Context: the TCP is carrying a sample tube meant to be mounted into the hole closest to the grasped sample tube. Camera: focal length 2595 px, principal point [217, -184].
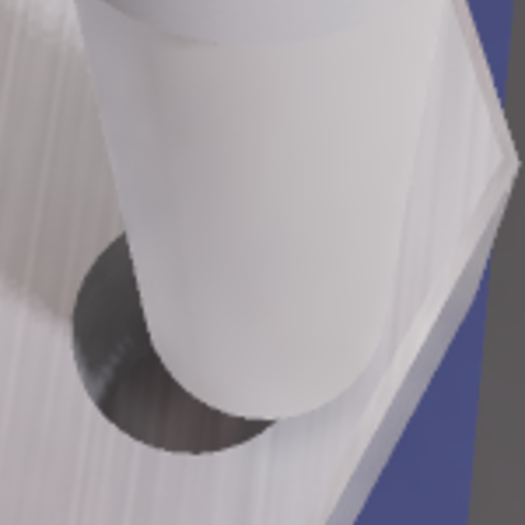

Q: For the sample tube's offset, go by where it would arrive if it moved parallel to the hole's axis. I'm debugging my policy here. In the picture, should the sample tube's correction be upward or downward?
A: Downward
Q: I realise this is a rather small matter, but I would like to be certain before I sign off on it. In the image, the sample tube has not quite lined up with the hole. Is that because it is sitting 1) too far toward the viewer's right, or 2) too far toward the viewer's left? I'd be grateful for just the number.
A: 1
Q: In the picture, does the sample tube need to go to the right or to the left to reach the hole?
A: It needs to go to the left.
